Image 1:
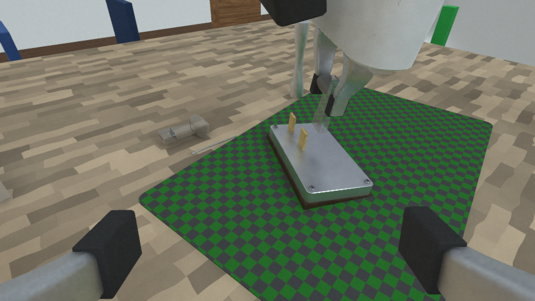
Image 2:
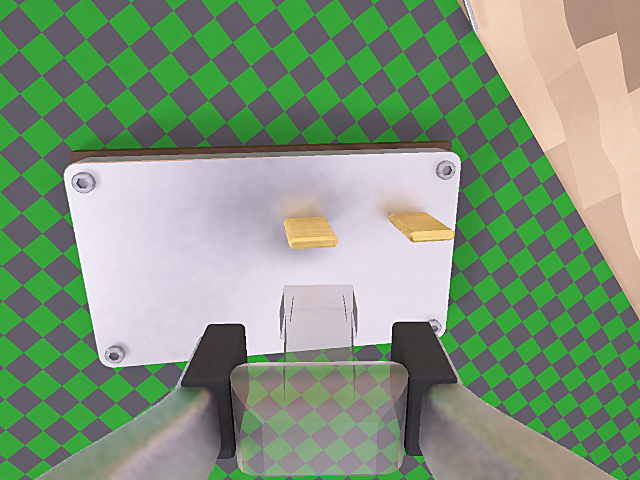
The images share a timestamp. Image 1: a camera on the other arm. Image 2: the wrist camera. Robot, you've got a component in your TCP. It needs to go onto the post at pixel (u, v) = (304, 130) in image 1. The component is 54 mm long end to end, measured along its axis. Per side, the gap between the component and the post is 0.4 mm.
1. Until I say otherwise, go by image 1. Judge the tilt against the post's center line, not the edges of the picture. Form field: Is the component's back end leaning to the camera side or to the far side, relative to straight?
The back end leans 6.9° to the camera side.
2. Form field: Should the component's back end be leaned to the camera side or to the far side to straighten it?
The back end should be leaned 6.9° to the far side.
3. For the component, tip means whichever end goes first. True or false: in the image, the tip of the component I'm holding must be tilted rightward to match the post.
True
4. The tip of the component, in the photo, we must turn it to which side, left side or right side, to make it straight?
right
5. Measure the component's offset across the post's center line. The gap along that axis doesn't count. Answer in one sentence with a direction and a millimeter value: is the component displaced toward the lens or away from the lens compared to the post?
It is displaced 8.3 mm away from the lens.
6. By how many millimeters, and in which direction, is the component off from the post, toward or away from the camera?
8.3 mm away from the camera
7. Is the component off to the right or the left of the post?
It's off to the right.
